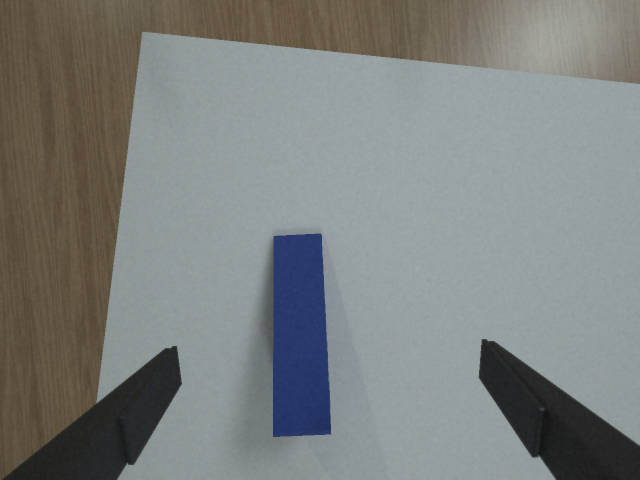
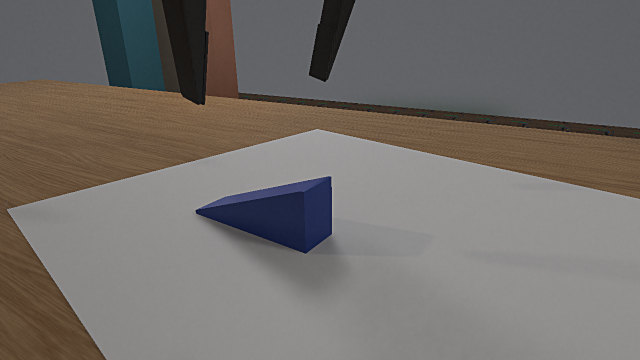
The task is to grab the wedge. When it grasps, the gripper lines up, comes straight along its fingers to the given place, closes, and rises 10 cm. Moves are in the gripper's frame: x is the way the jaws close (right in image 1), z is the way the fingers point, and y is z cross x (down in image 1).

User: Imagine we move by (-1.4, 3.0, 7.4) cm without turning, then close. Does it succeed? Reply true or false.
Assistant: true

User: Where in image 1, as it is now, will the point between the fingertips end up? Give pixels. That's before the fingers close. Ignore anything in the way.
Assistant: (302, 336)

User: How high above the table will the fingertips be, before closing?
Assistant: 1.0 cm
